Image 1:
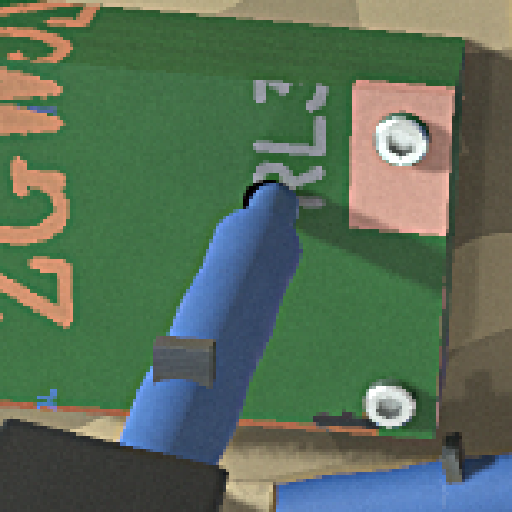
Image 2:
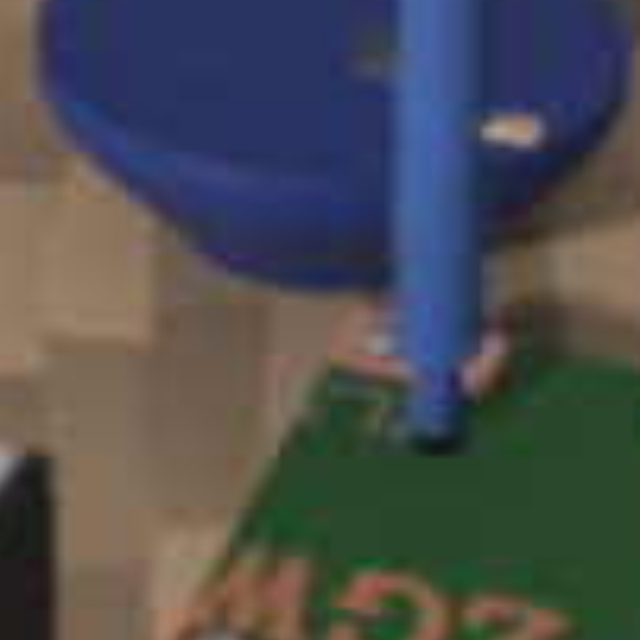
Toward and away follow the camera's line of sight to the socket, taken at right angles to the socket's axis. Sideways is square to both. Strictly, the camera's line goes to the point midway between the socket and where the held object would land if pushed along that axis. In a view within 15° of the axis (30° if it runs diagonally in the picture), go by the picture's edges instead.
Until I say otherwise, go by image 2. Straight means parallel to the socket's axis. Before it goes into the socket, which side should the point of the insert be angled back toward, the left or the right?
It should be angled back toward the left.
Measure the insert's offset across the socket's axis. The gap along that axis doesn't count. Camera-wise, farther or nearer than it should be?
Farther
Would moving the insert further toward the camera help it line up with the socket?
Yes
